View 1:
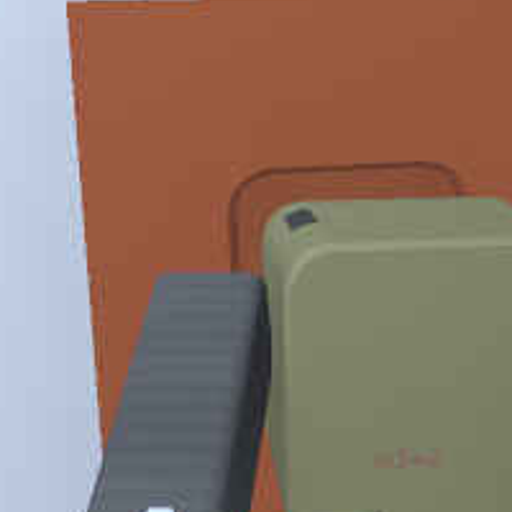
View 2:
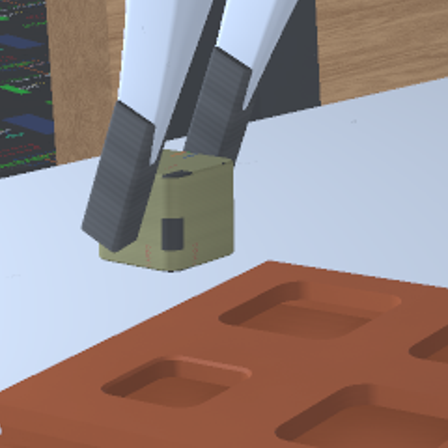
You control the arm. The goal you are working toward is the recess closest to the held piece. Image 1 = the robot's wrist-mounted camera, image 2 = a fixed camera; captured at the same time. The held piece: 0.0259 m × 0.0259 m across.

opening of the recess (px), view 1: [354, 284]
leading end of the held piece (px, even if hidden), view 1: [395, 327]
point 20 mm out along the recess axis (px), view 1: [368, 322]
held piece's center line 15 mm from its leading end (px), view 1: [426, 369]
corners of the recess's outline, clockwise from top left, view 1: [232, 177], [463, 166], [468, 385], [245, 402]
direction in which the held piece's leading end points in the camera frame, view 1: [-0.23, -0.16, 0.96]
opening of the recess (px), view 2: [176, 380]
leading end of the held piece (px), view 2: [166, 255]
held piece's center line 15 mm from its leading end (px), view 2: [166, 196]
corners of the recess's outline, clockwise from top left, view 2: [96, 390], [166, 354], [256, 371], [188, 409]
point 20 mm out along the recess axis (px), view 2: [172, 303]
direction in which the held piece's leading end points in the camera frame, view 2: [0.00, 1.00, 0.08]
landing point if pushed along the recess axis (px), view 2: [174, 377]
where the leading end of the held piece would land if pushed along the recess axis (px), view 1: [368, 266]
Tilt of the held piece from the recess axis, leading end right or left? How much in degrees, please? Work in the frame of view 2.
3° left
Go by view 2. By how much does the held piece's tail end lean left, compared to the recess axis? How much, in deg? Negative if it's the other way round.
-3
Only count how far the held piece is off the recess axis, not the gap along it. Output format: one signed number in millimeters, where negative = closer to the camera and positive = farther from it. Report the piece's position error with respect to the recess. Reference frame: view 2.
2.8
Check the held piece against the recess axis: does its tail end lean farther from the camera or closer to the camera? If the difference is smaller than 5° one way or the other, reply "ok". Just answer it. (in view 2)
ok
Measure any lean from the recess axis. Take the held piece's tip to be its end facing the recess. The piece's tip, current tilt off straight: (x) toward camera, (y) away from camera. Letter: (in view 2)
x
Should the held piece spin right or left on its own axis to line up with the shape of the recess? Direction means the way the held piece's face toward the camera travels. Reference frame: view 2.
right
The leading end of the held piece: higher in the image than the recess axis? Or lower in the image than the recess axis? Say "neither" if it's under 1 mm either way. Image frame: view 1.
higher
